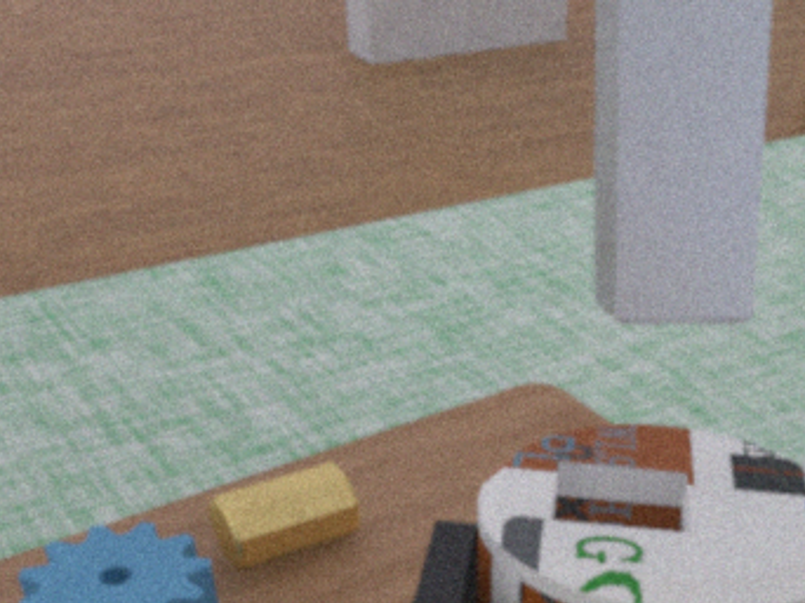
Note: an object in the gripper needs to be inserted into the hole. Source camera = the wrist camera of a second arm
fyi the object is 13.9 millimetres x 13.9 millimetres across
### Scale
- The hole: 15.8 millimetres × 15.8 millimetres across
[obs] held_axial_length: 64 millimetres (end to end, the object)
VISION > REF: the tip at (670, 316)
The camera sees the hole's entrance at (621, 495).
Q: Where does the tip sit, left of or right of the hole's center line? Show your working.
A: Tip at (670, 316), hole at (621, 495)
Gap along the axis ≈ 22.5 mm
Pushed straight in, it lands at (647, 511)
Its miss has a component of 26.7 px right
Scale that way ≈ 8.58 px/mm
Offset = 26.7 / 8.58 = 3.1 mm
So: right
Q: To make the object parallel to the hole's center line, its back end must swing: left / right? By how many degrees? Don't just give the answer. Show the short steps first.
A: Tip at (670, 316)
20 mm back along its center line: (676, 100)
If it were straight, that would be at (695, 103)
The difference has a component of 18.5 px left
At about 10.47 px/mm, that's 18.5 / 10.47 = 1.8 mm
Its back end leans asin(1.8 / 20) = 5° that way, so its tip points right
So: right, 5°
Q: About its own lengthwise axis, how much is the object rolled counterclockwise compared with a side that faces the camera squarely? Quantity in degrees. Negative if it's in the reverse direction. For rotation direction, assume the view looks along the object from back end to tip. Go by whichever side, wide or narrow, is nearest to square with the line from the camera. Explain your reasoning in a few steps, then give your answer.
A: Across its tip, its midline runs from (611, 316) to (727, 316)
Square to the camera, that would run from (610, 314) to (729, 317)
So it's rolled about 12° counterclockwise
So: +12
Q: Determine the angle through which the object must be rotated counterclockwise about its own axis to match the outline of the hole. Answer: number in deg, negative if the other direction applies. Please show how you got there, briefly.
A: Across its tip, its midline runs from (611, 316) to (727, 316)
Matched to the hole, that would run from (610, 315) to (729, 317)
So it's rolled about 10° counterclockwise
So: -10
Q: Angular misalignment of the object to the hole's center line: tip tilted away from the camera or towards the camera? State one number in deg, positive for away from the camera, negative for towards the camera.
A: -10
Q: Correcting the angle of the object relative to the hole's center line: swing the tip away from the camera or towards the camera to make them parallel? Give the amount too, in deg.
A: away, 10°
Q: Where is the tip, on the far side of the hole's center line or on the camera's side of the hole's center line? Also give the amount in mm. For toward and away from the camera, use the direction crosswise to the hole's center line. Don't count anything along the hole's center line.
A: camera's side, 3.3 mm
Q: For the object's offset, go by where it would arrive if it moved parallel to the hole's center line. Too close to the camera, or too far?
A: Too close.
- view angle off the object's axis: 83°
